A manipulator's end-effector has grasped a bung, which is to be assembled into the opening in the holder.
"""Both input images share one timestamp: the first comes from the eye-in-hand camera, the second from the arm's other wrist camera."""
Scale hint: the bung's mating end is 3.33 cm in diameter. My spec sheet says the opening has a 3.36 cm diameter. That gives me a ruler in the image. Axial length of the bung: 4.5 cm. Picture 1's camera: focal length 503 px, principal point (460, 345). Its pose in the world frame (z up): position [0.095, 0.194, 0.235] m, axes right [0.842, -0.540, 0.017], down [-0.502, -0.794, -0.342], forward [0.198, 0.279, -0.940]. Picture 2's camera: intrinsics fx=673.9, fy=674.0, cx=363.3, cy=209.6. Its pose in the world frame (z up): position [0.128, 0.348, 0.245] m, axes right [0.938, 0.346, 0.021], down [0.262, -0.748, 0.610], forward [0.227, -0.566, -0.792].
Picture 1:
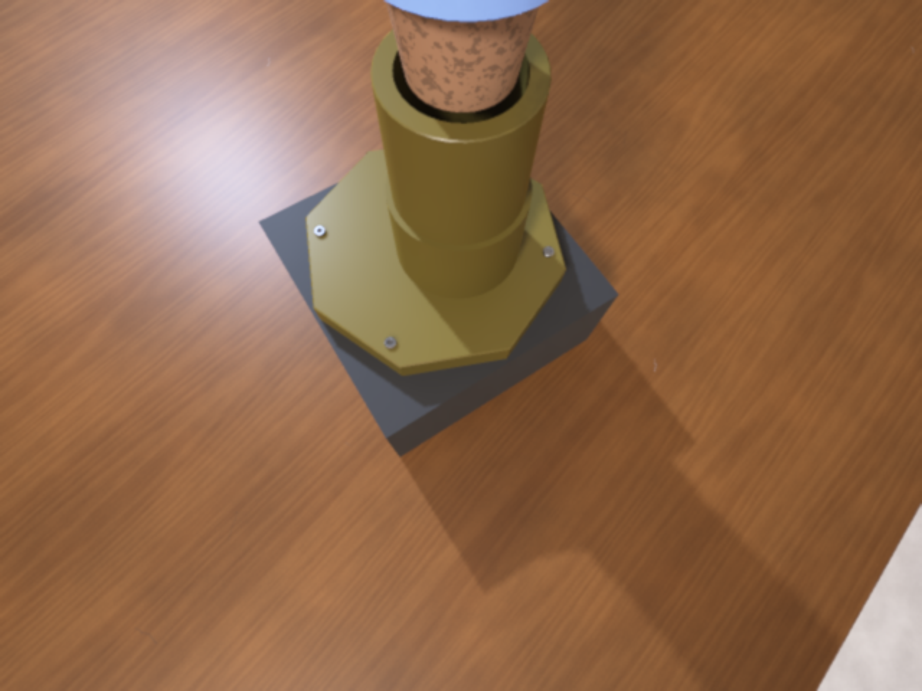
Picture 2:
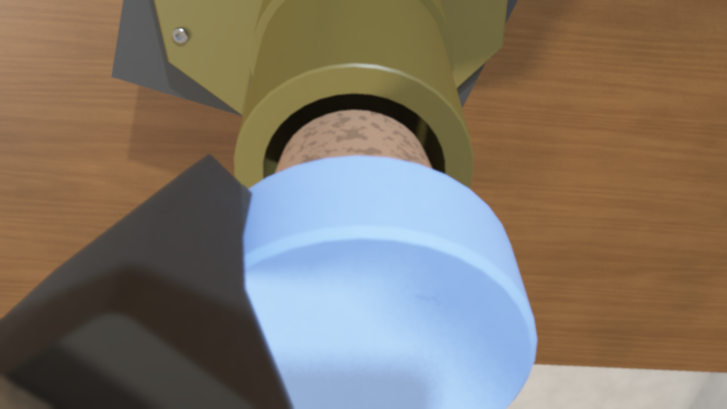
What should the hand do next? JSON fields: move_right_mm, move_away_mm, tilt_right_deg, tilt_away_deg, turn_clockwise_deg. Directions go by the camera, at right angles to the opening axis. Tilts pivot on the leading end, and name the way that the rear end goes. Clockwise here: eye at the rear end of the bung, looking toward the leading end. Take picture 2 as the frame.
{"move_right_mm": 0.1, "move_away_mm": -0.1, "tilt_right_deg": 0, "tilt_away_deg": 0, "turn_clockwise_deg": 0}
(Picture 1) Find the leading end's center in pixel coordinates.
(461, 68)
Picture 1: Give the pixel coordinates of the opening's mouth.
(461, 69)
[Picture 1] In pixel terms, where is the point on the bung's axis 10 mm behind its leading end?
(462, 29)
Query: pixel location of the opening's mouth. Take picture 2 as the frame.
(354, 175)
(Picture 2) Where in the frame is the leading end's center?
(353, 176)
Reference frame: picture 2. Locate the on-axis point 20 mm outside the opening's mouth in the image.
(355, 246)
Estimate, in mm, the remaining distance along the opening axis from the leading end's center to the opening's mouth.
0.3 mm
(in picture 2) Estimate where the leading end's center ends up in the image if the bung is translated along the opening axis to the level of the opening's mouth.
(353, 175)
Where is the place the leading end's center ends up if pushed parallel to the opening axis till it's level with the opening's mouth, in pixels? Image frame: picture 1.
(461, 69)
